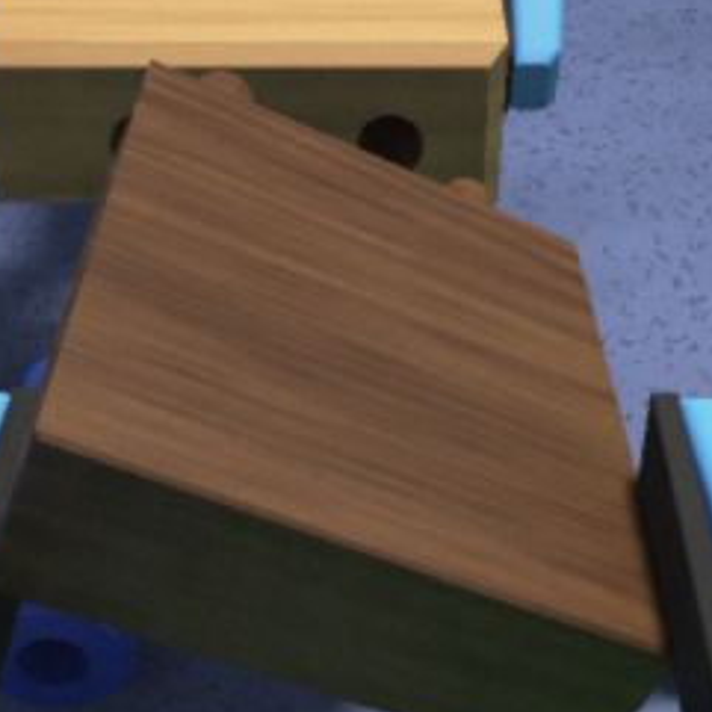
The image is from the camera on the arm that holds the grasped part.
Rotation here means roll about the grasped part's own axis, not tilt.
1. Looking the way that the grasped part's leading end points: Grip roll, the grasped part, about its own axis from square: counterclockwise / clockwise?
clockwise
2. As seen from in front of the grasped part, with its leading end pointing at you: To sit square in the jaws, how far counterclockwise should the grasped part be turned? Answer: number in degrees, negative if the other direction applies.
-25
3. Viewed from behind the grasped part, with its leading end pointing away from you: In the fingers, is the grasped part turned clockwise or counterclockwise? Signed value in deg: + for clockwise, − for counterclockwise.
25
